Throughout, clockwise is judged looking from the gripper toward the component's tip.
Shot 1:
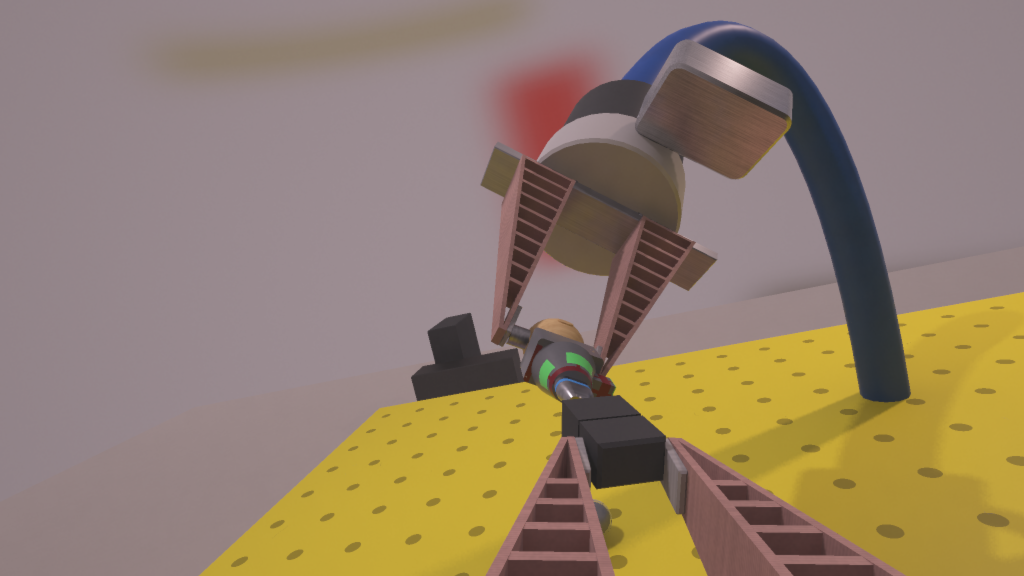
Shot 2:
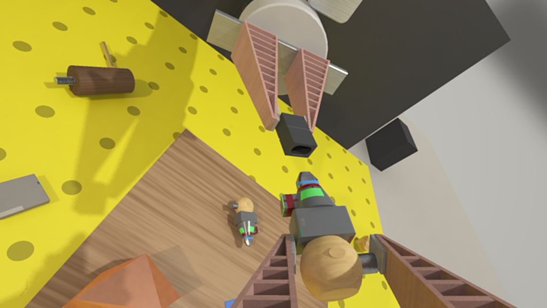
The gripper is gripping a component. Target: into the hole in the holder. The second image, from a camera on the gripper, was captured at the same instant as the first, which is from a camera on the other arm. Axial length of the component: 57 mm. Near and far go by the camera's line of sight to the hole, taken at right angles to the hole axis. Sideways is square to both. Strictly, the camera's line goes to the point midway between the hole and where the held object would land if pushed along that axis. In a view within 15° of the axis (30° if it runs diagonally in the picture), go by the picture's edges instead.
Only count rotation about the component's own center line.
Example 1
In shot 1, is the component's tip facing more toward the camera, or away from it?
toward
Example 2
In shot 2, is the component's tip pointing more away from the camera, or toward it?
away
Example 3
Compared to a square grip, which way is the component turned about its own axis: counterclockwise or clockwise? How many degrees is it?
clockwise, 6 deg
